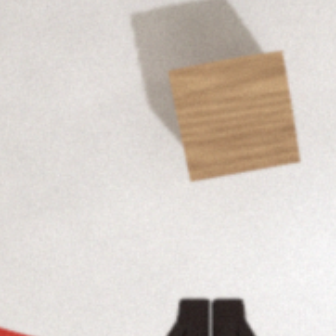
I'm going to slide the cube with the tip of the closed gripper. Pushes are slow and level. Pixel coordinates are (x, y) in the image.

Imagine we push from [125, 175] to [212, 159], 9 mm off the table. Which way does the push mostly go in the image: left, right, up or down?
right

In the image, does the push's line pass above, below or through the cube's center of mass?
Below it

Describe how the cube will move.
It slides, and turns counterclockwise by about 25° (seen from above).
